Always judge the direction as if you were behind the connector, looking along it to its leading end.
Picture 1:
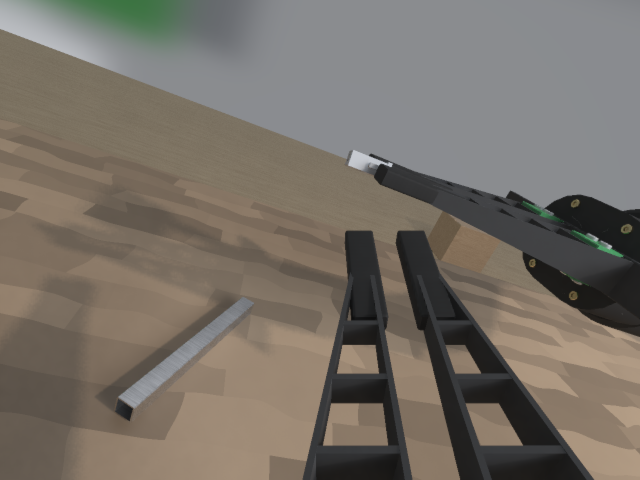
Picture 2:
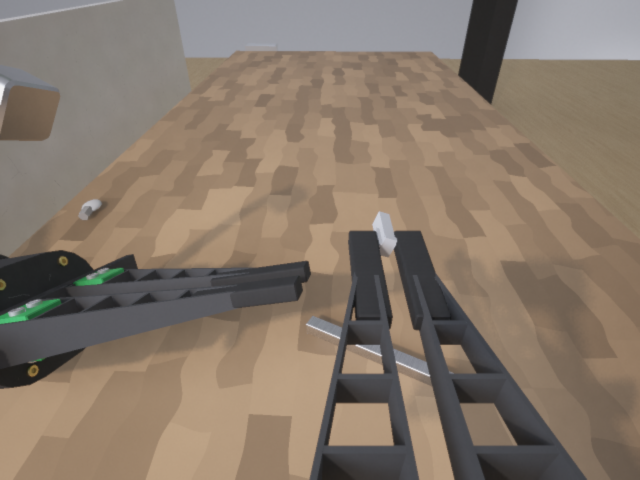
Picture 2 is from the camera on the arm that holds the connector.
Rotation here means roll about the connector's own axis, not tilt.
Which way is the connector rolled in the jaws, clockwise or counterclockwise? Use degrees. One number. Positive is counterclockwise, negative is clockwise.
-18
